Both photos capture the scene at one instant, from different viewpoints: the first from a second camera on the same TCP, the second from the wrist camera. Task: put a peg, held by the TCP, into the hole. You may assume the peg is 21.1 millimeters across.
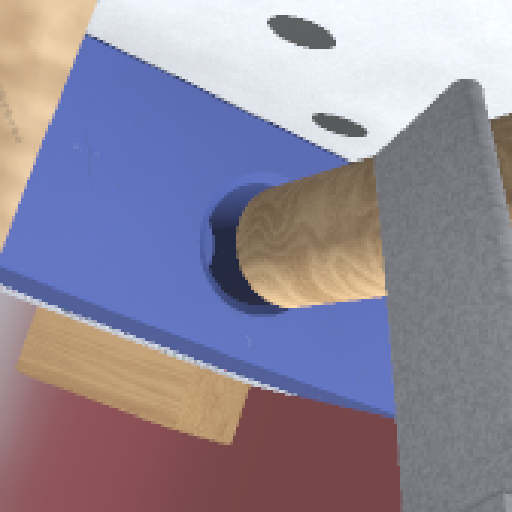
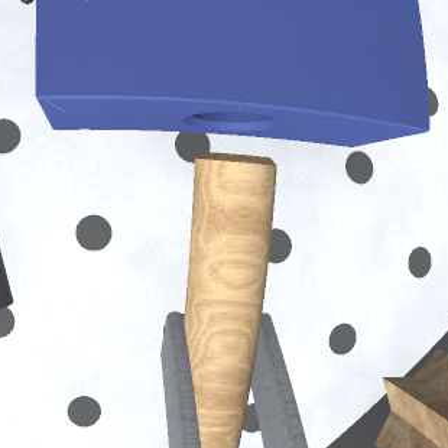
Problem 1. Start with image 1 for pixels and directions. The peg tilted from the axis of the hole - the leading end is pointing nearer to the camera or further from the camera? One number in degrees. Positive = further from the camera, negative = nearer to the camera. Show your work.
If it were straight, the peg would be seen about 30° from end-on
It's seen about 34° from end-on
Its rear end leans 34 - 30 = 4° further from the camera, so its leading end points nearer to the camera
Answer: -4

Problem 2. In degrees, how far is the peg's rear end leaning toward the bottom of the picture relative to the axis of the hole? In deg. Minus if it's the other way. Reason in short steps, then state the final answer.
Leading end at [283, 247]
20 mm back along its center line: [352, 232]
If it were straight, that would be at [346, 247]
The difference has a component of 14.3 px toward the top of the picture
At about 6.4 px/mm, that's 14.3 / 6.4 = 2.2 mm
Its rear end leans asin(2.2 / 20) = 6° that way, so its leading end points toward the bottom of the picture
Answer: -6

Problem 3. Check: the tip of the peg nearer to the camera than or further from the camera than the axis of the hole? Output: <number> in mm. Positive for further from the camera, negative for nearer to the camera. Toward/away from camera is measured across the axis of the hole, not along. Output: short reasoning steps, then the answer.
Image 1: leading end at [283, 247], hole at [264, 243]
Image 2: leading end at [236, 154], hole at [232, 122]
Let g be the gap along the axis, d the offset away from image 1's camera, and s the offset downward in image 1
s ≈ 0.6 mm
In image 1 it looks 3.3 mm out along the axis: 0.48 g + 0.88 d = 3.3
In image 2 it looks 8.2 mm out along the axis: 0.98 g + 0.02 d - 0.18 s = 8.2
Solving: g = 8.5 mm, d = -0.9 mm
Answer: -0.9
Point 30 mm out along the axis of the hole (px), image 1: [356, 242]
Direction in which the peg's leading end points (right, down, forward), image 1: [-0.46, 0.20, 0.86]
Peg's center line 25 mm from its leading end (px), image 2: [229, 250]
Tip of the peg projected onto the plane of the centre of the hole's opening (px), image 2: [236, 121]
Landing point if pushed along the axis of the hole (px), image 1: [260, 247]
